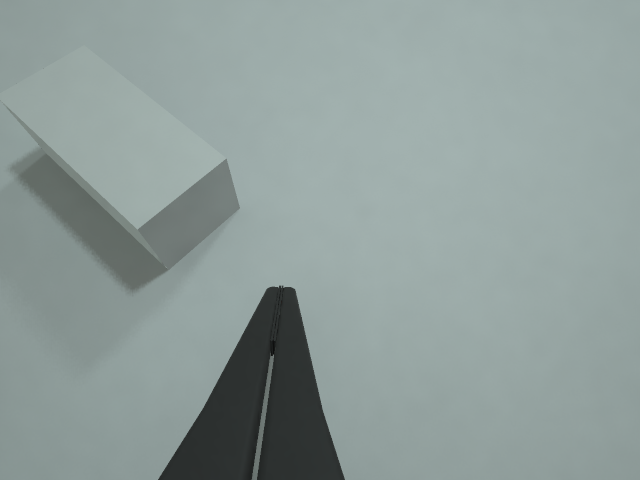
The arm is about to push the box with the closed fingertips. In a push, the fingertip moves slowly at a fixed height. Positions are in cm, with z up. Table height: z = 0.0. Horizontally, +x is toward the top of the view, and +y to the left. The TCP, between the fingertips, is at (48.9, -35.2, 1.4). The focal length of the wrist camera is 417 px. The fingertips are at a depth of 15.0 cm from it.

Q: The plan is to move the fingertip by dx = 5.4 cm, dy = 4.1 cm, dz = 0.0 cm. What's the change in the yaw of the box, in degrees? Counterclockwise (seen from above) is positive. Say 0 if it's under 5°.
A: 11
